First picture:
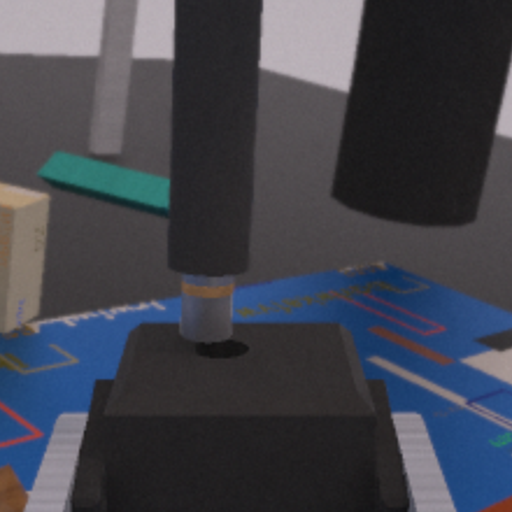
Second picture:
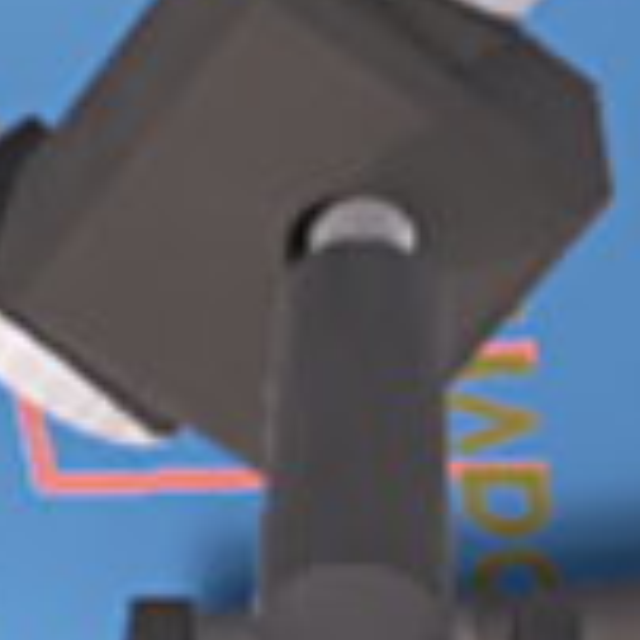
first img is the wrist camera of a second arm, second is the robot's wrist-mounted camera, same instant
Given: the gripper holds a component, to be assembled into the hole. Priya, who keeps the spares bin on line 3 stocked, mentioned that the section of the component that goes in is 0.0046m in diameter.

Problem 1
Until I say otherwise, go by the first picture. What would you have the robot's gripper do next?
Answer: Tilt the component's back end 3° left and 2° closer to the camera, pivoting on its tip. Shift the component 1.3 mm right. Then push it straight in.
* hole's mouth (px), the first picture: (220, 348)
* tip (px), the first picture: (205, 335)
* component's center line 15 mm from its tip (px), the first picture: (212, 171)
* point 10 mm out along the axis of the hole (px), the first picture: (220, 241)
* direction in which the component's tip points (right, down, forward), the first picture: [-0.05, 0.97, 0.24]
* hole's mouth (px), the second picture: (339, 248)
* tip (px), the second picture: (362, 241)
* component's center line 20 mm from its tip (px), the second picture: (357, 477)
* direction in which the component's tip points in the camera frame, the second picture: [0.02, -0.50, 0.86]
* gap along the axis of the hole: 1.2 mm
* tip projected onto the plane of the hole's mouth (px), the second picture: (363, 231)
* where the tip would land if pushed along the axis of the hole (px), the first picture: (205, 347)

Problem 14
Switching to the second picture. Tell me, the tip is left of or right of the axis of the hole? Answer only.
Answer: right

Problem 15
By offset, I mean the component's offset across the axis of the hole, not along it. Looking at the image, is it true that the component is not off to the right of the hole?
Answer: No
